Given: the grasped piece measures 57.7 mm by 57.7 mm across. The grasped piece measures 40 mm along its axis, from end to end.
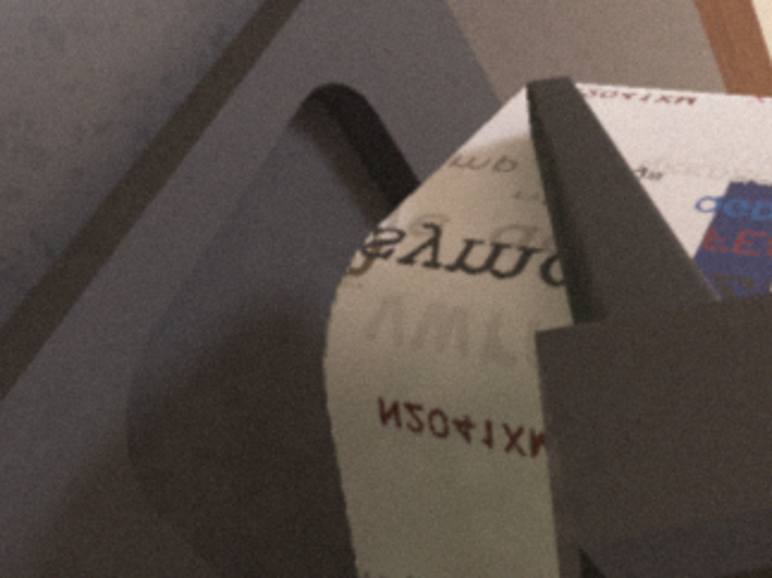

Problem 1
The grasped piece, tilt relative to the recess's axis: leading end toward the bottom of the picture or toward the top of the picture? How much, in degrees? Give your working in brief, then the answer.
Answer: Leading end at (481, 365)
10 mm back along its center line: (558, 380)
If it were straight, that would be at (556, 357)
The difference has a component of 22.4 px toward the bottom of the picture
At about 9.09 px/mm, that's 22.4 / 9.09 = 2.5 mm
Its rear end leans asin(2.5 / 10) = 14° that way, so its leading end points toward the top of the picture
So: 14° up
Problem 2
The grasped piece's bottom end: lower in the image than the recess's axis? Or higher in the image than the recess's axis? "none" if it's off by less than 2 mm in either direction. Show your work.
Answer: Leading end at (481, 365), recess at (361, 370)
Gap along the axis ≈ 15.7 mm
Pushed straight in, it lands at (372, 377)
Its miss has a component of 7.4 px toward the bottom of the picture
Scale that way ≈ 8.47 px/mm
Offset = 7.4 / 8.47 = 0.9 mm
So: none
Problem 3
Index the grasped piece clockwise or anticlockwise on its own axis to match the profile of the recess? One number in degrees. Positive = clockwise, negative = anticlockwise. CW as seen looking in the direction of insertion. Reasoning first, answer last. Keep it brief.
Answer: Across its leading end, its midline runs from (455, 154) to (504, 549)
Matched to the recess, that would run from (422, 196) to (528, 497)
So it's rolled about 16° clockwise
So: -16
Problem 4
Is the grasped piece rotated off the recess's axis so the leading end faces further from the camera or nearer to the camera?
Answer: Nearer
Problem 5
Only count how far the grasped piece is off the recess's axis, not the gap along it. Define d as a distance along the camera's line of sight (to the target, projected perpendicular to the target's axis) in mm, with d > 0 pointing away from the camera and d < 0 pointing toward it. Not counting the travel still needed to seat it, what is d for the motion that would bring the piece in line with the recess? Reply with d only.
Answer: -2.3
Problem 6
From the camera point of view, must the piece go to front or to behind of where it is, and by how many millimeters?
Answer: To front, 2.3 mm
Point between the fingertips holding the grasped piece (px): (571, 342)
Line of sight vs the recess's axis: 54°
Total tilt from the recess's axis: 15°
